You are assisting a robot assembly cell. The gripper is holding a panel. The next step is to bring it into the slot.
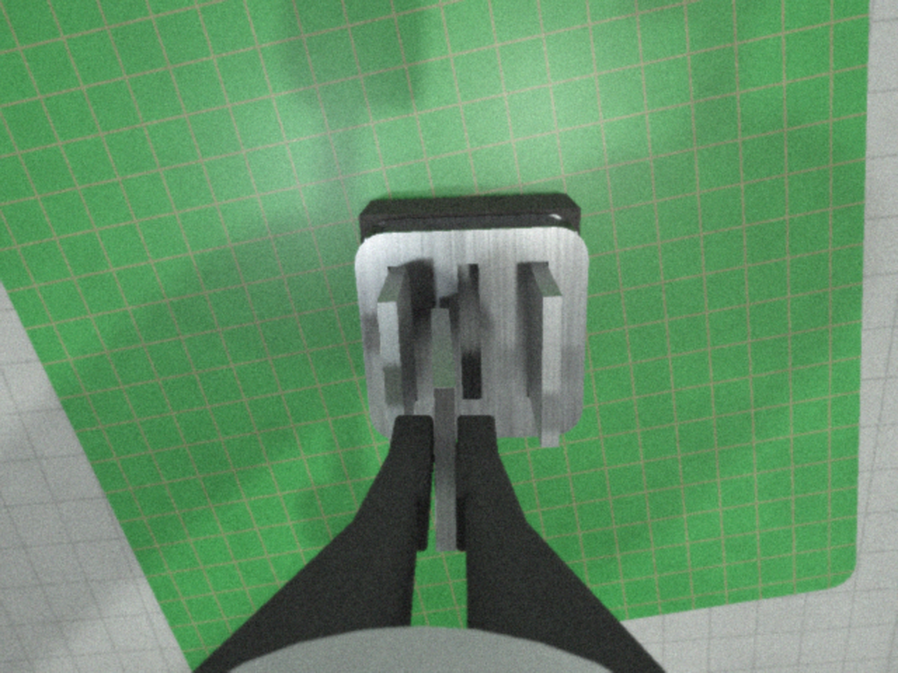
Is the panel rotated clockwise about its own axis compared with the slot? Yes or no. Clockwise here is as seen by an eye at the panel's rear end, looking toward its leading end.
yes

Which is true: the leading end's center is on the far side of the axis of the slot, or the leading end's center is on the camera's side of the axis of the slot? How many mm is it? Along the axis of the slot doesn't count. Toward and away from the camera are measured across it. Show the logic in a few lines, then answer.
Leading end at (440, 375), slot at (470, 334)
Gap along the axis ≈ 7.9 mm
Pushed straight in, it lands at (441, 365)
Its miss has a component of 32.0 px away from the camera
Scale that way ≈ 2.8 px/mm
Offset = 32.0 / 2.8 = 11.4 mm
=> far side, 11.4 mm

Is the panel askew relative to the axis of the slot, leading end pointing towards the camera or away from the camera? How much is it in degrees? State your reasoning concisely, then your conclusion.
Leading end at (440, 375)
50 mm back along its center line: (444, 462)
If it were straight, that would be at (434, 462)
The difference has a component of 0.3 px towards the camera
At about 3.48 px/mm, that's 0.3 / 3.48 = 0.1 mm
Its rear end leans asin(0.1 / 50) = 0° that way
=> 0 deg

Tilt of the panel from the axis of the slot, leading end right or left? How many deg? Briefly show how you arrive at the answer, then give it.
Leading end at (440, 375)
50 mm back along its center line: (444, 462)
If it were straight, that would be at (434, 462)
The difference has a component of 10.4 px right
At about 4.06 px/mm, that's 10.4 / 4.06 = 2.6 mm
Its rear end leans asin(2.6 / 50) = 3° that way, so its leading end points left
=> left, 3 deg

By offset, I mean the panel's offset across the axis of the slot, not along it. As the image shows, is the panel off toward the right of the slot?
No

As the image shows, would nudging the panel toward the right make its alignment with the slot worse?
No

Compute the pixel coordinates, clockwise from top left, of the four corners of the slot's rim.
(457, 264), (478, 263), (482, 399), (462, 399)

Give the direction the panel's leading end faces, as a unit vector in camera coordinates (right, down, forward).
[-0.05, -0.36, 0.93]

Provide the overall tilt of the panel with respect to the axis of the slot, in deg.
3 deg
